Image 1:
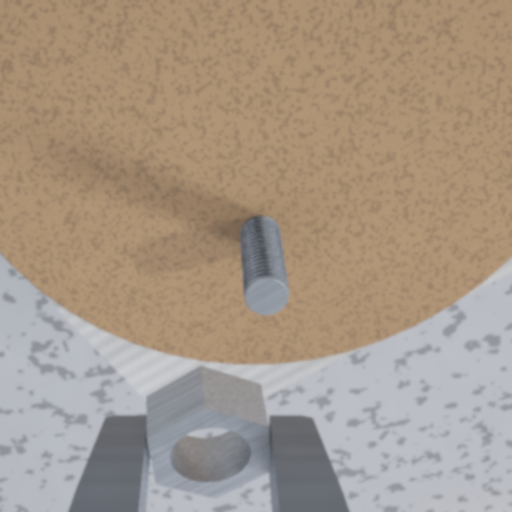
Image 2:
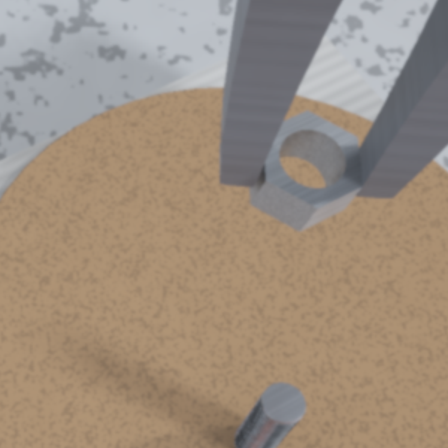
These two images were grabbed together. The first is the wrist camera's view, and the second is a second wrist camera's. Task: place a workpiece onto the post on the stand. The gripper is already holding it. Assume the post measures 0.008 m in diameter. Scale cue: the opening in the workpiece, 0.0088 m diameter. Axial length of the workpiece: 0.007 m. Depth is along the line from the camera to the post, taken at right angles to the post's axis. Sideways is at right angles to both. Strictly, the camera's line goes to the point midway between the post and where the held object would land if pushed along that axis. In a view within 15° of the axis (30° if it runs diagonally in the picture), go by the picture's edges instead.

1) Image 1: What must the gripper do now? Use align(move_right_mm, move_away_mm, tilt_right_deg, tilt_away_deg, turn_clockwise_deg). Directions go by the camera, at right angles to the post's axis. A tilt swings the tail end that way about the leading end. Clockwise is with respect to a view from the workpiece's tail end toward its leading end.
align(9.2, 14.9, -4, -4, 0)
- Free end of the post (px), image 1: (266, 297)
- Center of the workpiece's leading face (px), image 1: (206, 411)
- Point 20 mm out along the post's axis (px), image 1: (274, 370)
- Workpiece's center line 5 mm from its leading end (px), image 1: (209, 443)
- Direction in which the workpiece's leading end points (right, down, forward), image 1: [-0.07, -0.67, 0.74]
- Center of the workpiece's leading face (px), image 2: (294, 184)
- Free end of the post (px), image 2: (284, 402)
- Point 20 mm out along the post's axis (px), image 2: (318, 358)
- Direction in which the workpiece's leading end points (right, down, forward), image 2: [-0.06, 0.36, 0.93]
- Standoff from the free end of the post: 45.1 mm
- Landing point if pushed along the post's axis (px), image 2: (225, 323)
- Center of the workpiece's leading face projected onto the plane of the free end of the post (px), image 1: (206, 223)
